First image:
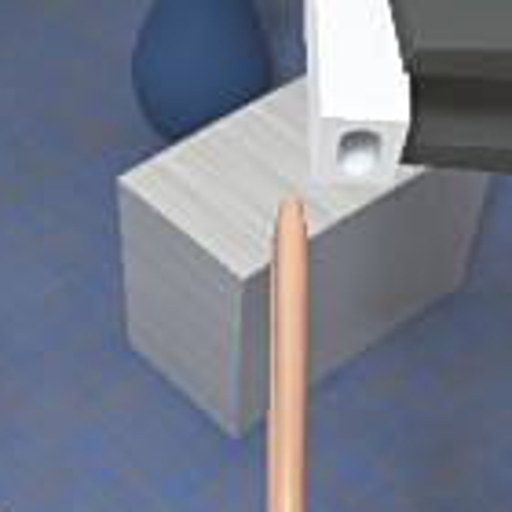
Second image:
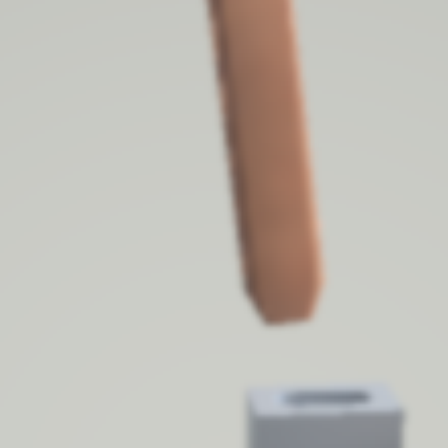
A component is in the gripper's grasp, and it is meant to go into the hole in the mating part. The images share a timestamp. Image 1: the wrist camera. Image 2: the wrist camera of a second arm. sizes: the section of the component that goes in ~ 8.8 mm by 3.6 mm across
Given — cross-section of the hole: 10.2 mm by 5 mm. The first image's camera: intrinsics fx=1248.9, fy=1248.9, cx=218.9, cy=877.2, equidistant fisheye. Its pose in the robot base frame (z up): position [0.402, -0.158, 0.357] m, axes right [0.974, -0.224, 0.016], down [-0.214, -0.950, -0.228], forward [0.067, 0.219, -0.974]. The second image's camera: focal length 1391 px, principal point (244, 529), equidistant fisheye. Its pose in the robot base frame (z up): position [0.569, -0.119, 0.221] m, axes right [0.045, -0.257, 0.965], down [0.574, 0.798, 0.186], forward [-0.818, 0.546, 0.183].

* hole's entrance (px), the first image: (358, 152)
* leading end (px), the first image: (289, 204)
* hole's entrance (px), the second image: (323, 398)
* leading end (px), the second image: (288, 321)
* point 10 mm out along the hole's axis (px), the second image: (324, 304)
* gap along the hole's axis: 6.2 mm
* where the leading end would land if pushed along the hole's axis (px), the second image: (288, 377)
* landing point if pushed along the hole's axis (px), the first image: (288, 160)
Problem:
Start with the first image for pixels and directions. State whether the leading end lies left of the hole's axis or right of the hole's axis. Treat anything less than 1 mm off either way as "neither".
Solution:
left
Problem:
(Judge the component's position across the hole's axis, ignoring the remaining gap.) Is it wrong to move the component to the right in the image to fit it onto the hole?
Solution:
No
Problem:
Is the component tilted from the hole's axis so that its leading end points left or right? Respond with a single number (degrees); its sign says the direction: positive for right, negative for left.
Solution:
1.7
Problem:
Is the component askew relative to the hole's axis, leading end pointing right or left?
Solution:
right
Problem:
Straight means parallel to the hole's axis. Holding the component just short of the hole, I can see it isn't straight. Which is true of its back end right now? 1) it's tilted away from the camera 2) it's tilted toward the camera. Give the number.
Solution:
1
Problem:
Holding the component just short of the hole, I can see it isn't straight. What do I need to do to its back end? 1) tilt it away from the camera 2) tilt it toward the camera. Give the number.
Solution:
2
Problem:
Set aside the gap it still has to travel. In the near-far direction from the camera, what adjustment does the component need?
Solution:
Move it nearer the camera.
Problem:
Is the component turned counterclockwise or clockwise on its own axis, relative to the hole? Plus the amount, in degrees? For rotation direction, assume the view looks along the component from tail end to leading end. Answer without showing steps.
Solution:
clockwise, 1.6 degrees
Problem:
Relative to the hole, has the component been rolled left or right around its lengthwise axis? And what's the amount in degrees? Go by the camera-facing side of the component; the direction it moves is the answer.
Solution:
right, 1.6 degrees
